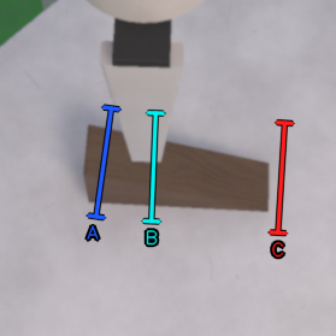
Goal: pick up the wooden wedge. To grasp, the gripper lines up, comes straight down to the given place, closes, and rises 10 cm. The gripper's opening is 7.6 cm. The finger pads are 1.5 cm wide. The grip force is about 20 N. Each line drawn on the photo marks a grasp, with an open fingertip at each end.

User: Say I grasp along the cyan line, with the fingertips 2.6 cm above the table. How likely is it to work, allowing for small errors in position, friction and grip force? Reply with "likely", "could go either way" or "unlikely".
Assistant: likely
